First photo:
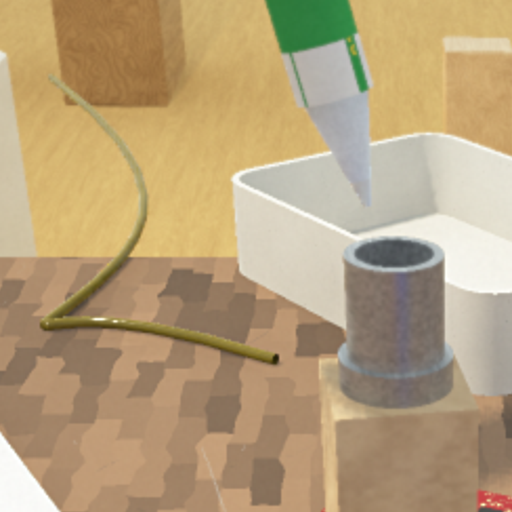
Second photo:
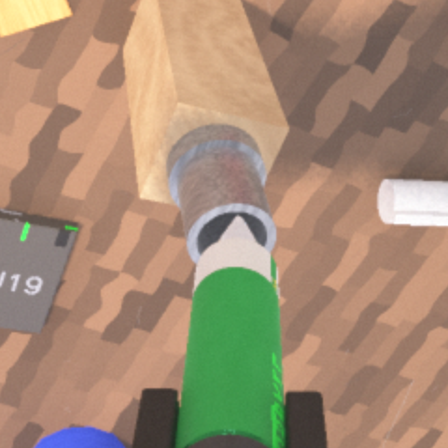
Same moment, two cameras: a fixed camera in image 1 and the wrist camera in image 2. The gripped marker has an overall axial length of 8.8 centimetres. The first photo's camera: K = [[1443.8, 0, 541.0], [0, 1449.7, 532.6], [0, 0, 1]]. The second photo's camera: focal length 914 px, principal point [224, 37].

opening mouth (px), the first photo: [394, 253]
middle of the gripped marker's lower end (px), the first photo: [368, 206]
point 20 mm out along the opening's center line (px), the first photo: [392, 161]
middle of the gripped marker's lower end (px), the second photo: [238, 219]
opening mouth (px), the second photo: [232, 239]
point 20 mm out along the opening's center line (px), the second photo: [246, 300]
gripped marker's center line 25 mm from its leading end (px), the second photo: [236, 277]
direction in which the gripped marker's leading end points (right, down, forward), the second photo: [0.03, -0.28, 0.96]
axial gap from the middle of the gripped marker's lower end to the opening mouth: 6.9 mm
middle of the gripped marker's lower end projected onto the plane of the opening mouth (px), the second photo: [233, 200]
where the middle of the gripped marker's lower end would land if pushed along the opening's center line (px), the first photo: [368, 236]

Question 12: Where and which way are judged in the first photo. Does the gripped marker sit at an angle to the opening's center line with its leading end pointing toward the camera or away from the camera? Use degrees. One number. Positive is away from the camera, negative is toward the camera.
-6

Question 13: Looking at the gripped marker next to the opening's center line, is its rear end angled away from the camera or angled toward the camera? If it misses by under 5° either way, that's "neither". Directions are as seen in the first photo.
away

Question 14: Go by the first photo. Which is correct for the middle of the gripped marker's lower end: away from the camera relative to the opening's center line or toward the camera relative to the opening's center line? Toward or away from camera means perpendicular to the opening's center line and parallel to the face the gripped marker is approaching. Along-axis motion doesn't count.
away

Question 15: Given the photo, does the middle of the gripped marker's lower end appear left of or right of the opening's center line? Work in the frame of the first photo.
left

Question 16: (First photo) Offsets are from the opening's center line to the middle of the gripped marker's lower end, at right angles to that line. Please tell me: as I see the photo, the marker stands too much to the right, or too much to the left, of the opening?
Too much to the left

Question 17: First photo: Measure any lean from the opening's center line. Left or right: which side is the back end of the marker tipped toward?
Left

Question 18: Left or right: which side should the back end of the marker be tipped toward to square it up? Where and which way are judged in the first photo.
Right
